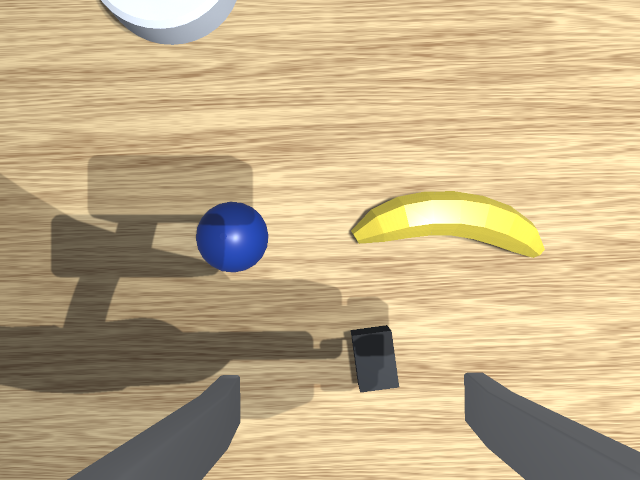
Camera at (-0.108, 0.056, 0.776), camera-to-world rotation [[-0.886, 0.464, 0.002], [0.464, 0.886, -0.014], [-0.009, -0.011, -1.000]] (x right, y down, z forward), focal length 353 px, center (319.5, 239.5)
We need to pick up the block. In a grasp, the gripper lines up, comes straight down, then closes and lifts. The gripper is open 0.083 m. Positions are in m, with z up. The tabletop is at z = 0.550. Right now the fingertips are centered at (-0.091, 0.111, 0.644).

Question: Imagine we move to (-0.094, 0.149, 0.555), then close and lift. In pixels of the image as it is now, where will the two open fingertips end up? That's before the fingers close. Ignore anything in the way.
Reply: (306, 387) and (439, 386)

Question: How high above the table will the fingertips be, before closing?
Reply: 0.005 m

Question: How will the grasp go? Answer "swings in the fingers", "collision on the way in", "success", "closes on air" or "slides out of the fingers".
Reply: success

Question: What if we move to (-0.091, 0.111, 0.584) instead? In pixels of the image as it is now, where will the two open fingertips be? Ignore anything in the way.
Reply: (266, 351) and (420, 349)

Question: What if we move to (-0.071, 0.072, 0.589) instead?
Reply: (197, 304) and (354, 303)

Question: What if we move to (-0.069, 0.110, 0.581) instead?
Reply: (231, 366) and (382, 364)

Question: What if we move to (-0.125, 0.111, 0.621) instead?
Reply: (321, 340) and (512, 338)
